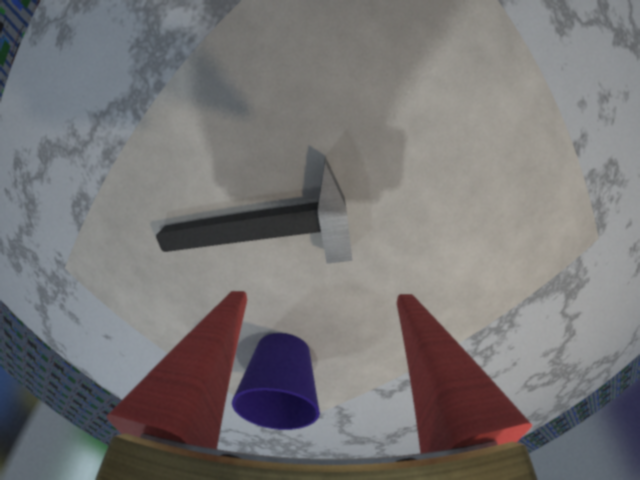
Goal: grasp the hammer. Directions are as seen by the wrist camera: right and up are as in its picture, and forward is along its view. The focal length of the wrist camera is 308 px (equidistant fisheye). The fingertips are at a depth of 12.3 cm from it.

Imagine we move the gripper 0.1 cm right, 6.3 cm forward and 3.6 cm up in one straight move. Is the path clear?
Yes.
